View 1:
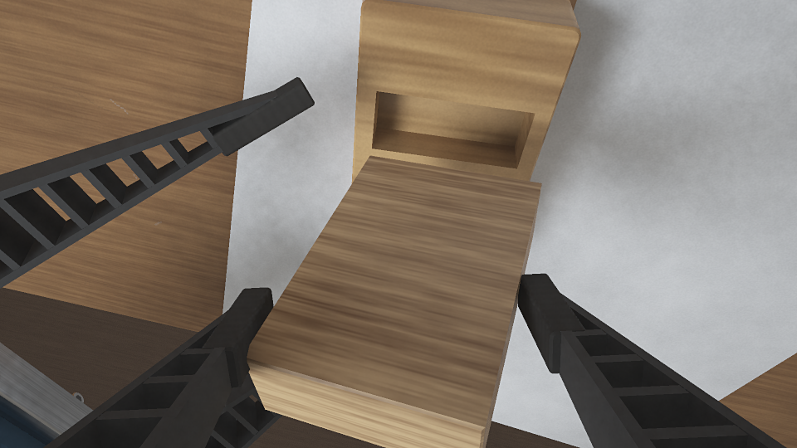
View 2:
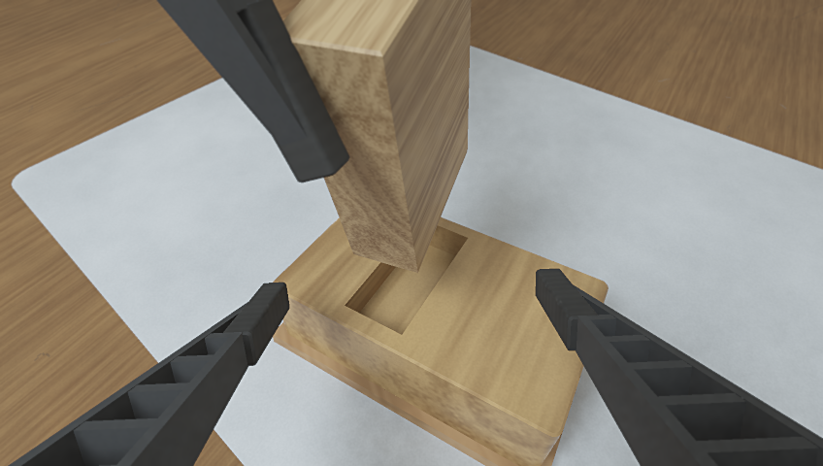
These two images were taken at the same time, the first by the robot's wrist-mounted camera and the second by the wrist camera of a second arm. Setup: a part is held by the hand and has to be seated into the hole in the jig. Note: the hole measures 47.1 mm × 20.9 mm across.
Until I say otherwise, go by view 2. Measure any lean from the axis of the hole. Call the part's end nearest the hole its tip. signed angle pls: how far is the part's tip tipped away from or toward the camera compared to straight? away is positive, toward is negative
+12°

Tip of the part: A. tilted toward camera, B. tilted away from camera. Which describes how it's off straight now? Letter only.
B

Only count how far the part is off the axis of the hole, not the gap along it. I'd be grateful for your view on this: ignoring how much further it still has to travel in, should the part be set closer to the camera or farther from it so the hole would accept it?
closer

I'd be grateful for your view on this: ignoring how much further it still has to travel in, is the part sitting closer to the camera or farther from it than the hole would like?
farther

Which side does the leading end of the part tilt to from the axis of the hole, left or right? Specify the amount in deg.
6° right

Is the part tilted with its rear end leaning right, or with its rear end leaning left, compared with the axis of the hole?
Left

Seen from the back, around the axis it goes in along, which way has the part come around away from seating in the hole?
Counterclockwise

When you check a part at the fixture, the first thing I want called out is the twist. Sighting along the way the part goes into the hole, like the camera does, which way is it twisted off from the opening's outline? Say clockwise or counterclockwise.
counterclockwise
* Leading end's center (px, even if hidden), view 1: [451, 195]
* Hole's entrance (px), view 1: [449, 131]
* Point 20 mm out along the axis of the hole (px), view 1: [448, 172]
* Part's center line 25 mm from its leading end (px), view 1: [424, 261]
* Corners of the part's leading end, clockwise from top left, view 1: [372, 156], [540, 183], [531, 235], [377, 206]
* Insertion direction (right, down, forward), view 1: [0.09, -0.69, 0.71]
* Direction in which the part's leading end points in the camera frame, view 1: [0.32, -0.65, 0.68]
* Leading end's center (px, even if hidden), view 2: [414, 200]
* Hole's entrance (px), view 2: [411, 269]
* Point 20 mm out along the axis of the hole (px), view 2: [411, 226]
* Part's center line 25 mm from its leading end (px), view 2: [406, 138]
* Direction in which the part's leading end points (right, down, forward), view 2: [0.08, 0.55, 0.83]
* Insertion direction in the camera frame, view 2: [-0.02, 0.72, 0.70]
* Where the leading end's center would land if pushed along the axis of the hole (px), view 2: [412, 266]
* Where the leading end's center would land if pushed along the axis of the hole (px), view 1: [454, 132]

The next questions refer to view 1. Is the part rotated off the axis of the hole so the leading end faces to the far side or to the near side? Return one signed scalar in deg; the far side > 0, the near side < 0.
1
